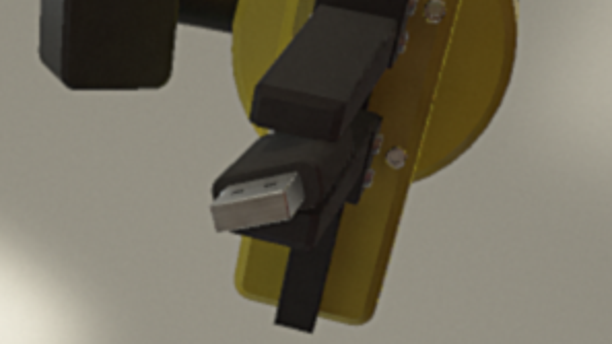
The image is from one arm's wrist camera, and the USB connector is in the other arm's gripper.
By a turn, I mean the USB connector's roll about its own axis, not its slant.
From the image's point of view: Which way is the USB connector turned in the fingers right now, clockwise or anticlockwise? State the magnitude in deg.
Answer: 25° anticlockwise

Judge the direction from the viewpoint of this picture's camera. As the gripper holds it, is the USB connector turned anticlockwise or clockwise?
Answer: anticlockwise

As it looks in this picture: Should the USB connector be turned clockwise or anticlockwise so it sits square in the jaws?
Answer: clockwise
